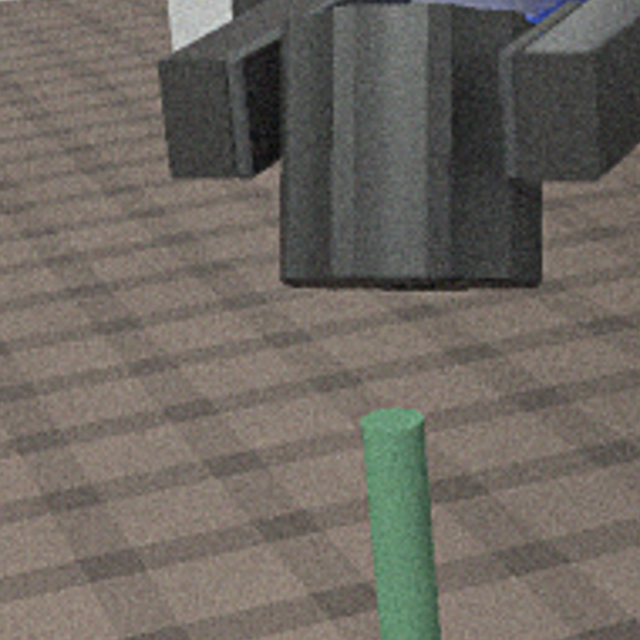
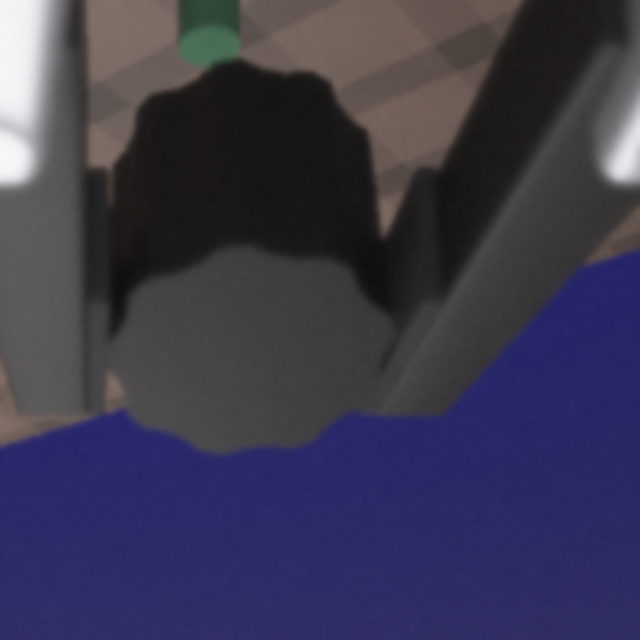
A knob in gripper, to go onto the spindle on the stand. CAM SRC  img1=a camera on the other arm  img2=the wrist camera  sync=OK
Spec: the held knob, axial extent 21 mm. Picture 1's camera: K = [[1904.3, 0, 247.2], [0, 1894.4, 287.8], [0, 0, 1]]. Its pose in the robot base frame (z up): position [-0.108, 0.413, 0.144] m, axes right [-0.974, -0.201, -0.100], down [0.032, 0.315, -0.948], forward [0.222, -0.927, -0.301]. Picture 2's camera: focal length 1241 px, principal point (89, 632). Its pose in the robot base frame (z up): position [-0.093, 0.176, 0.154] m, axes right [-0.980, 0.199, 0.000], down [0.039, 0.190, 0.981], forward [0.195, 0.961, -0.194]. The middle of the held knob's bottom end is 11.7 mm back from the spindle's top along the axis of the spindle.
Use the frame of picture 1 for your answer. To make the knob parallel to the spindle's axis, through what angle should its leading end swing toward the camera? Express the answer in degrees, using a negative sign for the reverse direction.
-20

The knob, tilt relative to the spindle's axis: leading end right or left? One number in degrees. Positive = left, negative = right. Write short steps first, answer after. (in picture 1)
Leading end at (408, 286)
20 mm back along its center line: (410, 38)
If it were straight, that would be at (388, 40)
The difference has a component of 22.3 px right
At about 12.79 px/mm, that's 22.3 / 12.79 = 1.7 mm
Its back end leans asin(1.7 / 20) = 5° that way, so its leading end points left
Answer: 5

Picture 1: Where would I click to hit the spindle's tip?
(392, 419)

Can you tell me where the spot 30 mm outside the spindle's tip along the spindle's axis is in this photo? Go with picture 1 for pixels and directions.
(362, 62)

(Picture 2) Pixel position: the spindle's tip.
(209, 47)

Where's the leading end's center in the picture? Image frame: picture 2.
(240, 173)

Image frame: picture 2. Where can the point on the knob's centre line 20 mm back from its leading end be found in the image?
(247, 351)

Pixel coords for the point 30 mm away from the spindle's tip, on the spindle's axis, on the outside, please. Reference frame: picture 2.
(216, 384)

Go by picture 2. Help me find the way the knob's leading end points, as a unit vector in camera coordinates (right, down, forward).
[0.04, -0.85, 0.53]

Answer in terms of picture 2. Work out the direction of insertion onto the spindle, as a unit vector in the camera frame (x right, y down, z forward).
[0.00, -0.98, 0.19]

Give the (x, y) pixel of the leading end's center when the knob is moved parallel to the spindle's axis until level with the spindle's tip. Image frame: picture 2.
(236, 46)

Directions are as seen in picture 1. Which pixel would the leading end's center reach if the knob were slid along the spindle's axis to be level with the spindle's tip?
(419, 421)

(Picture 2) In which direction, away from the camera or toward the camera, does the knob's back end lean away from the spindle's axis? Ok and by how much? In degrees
toward, 21 deg

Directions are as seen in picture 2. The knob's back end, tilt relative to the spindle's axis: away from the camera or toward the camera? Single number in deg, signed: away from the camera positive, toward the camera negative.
-21
